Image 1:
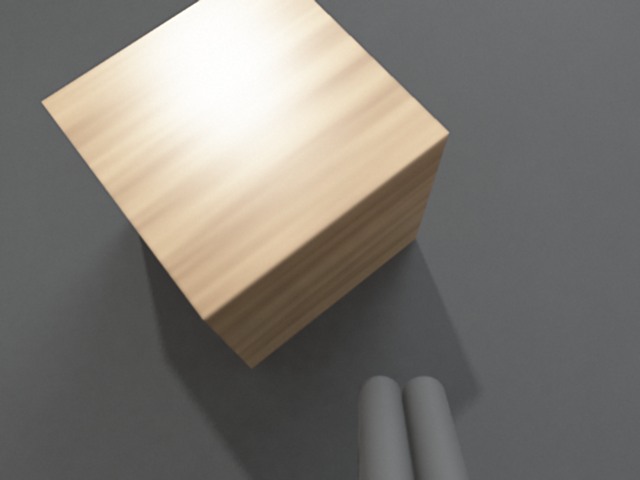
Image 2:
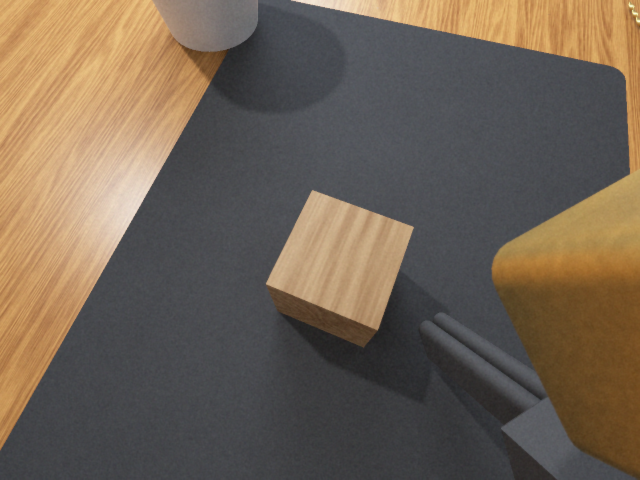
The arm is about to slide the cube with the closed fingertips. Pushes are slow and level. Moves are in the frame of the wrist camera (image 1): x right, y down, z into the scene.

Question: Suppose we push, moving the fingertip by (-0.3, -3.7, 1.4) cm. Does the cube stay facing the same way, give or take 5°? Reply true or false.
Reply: false
